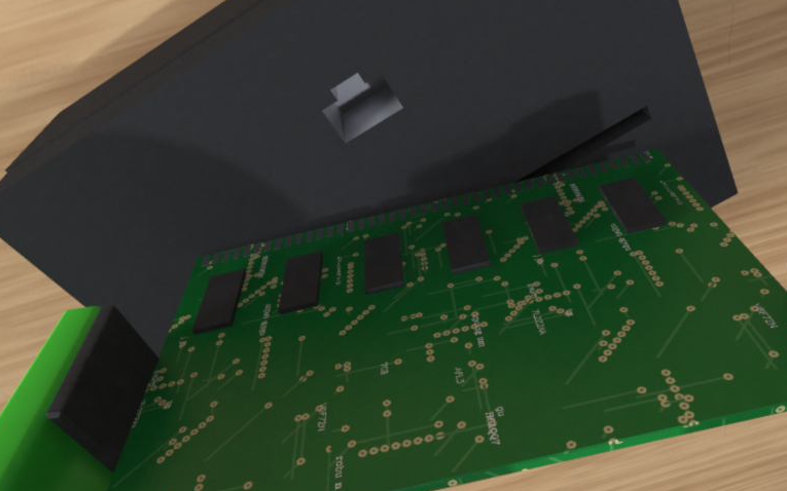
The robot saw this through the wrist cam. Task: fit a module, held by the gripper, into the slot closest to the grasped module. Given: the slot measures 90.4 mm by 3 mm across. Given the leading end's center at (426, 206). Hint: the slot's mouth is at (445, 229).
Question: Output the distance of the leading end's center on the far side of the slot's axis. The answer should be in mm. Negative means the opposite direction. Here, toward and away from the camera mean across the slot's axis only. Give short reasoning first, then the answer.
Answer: Leading end at (426, 206), slot at (445, 229)
Gap along the axis ≈ 2.9 mm
Pushed straight in, it lands at (424, 199)
Its miss has a component of 35.0 px nearer to the camera
Scale that way ≈ 4.42 px/mm
Offset = 35.0 / 4.42 = 7.9 mm
Answer: -7.9
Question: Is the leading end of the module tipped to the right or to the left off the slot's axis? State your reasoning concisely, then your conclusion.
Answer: Leading end at (426, 206)
50 mm back along its center line: (457, 398)
If it were straight, that would be at (481, 392)
The difference has a component of 24.6 px to the left
At about 7.95 px/mm, that's 24.6 / 7.95 = 3.1 mm
Its back end leans asin(3.1 / 50) = 4° that way, so its leading end points to the right
Answer: right
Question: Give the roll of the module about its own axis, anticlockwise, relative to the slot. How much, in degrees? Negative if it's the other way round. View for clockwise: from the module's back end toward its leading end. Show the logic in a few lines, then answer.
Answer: Across its leading end, its midline runs from (210, 257) to (645, 155)
Matched to the slot, that would run from (246, 305) to (632, 93)
So it's rolled about 17° clockwise
Answer: -17
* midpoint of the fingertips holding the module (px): (452, 314)
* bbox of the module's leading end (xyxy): [209, 151, 645, 260]
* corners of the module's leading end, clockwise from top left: (209, 254), (645, 151), (645, 158), (212, 260)
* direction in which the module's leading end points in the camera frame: [-0.11, -0.56, 0.82]
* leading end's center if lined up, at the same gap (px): (447, 237)
